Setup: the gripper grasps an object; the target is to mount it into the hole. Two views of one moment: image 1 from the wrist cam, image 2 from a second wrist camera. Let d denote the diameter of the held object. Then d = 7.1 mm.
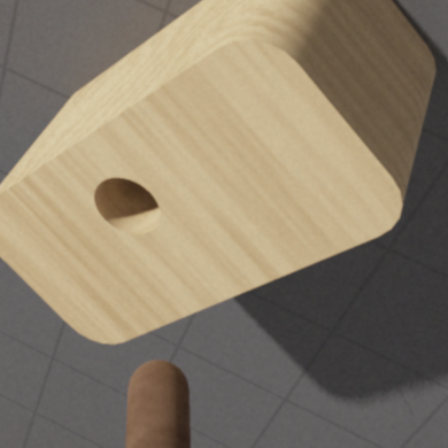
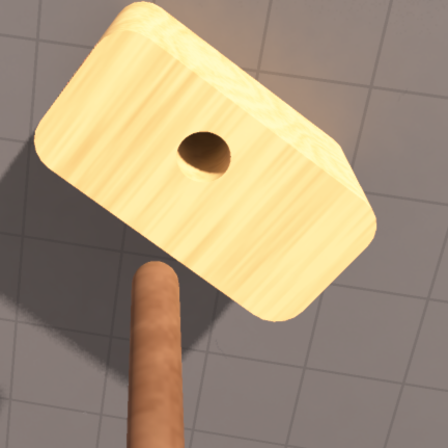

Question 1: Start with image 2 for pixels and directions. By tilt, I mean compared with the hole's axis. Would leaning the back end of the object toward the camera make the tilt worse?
No
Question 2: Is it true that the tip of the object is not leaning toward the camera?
No
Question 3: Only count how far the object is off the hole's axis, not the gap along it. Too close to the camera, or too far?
Too far.
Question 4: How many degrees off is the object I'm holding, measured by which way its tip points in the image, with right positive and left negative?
-5°
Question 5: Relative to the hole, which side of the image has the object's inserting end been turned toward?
Left
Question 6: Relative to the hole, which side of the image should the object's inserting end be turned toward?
Right
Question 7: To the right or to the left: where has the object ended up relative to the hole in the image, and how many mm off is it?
To the left, 6.3 mm
